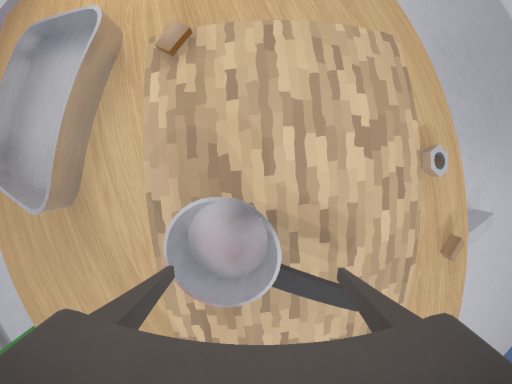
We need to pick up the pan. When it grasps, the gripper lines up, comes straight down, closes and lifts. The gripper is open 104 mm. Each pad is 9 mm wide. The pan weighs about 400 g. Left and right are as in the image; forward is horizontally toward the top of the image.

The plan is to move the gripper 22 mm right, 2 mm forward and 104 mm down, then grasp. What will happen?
It swings in the fingers, since they grip too far from its center of mass.

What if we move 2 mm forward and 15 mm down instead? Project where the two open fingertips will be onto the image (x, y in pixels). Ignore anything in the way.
[181, 259] and [330, 260]

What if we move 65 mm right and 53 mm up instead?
[288, 331] and [464, 292]

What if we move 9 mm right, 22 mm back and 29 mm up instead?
[178, 327] and [362, 324]
